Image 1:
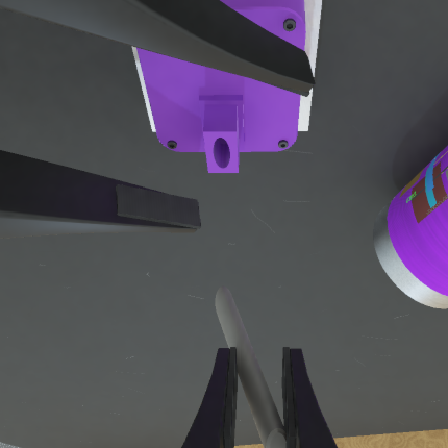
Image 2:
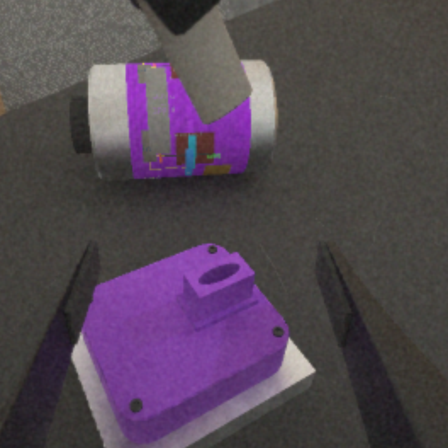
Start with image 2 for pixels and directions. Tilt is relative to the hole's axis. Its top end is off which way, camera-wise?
Away from the camera.
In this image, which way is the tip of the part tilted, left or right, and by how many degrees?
Right, 28 degrees
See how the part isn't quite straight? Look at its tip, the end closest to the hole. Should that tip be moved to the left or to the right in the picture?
Left
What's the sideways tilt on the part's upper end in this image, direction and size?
Left, 28°
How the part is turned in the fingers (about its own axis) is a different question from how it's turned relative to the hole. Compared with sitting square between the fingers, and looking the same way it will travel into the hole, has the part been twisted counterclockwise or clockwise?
counterclockwise
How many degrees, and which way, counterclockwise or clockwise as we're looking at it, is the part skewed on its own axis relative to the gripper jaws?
3 degrees counterclockwise
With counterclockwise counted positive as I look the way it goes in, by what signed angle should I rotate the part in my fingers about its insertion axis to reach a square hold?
-3°
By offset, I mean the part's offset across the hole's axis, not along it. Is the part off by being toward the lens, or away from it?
Away from the lens, 3 mm.
